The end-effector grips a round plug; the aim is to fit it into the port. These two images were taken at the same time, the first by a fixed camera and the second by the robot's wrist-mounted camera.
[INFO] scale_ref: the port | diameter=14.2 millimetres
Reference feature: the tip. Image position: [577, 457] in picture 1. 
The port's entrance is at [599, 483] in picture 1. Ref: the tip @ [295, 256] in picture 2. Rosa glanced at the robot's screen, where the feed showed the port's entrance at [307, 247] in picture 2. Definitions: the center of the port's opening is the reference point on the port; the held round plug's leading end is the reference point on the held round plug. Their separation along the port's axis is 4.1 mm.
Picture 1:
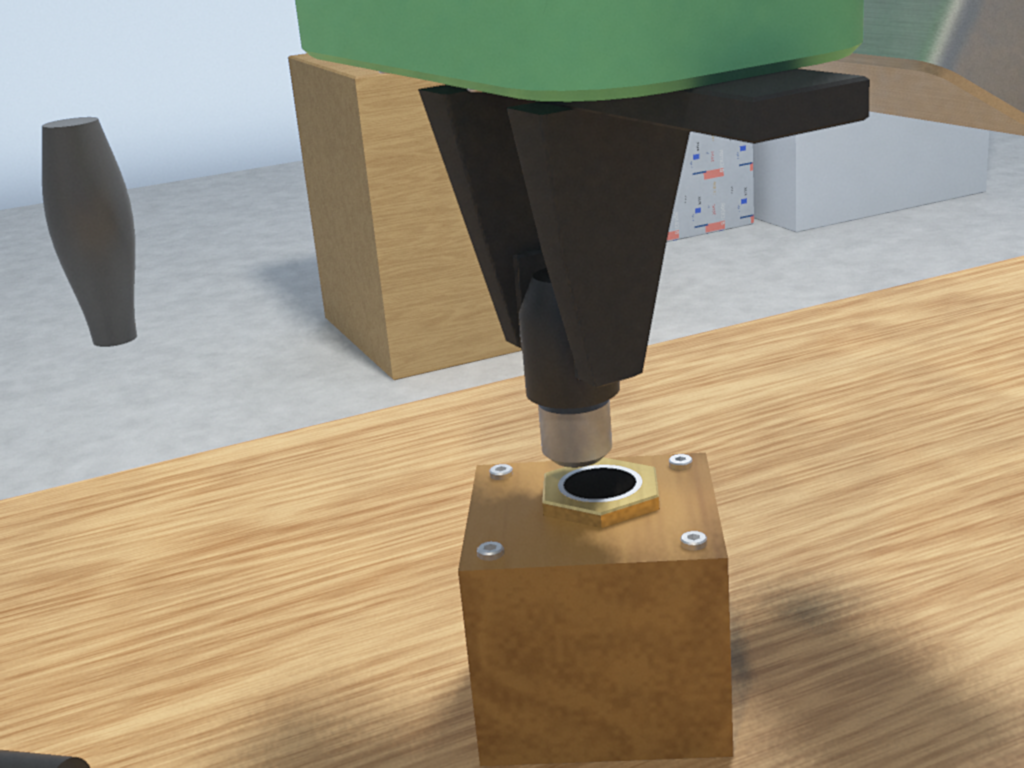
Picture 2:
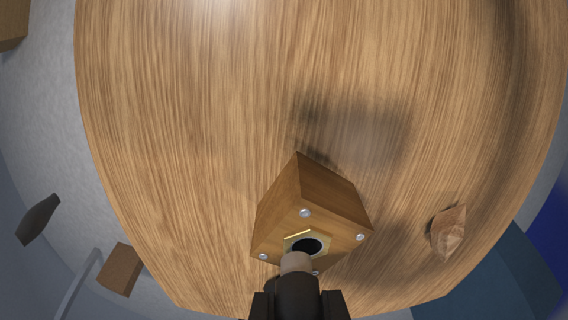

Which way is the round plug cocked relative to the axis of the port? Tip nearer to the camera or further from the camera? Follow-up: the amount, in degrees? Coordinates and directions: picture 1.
0°
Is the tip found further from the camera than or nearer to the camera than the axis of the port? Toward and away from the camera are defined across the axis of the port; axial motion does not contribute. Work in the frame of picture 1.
Further
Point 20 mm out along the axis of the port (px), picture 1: [593, 386]
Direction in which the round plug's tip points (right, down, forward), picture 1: [0.08, 0.93, 0.36]
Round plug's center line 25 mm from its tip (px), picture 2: [298, 306]
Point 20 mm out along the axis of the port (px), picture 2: [310, 285]
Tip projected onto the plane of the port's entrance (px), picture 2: [295, 249]
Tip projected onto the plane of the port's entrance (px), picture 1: [579, 476]
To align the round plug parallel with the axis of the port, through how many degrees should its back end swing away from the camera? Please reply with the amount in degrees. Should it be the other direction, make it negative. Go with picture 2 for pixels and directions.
0
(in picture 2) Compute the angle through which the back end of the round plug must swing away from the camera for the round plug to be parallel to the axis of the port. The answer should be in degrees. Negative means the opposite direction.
0
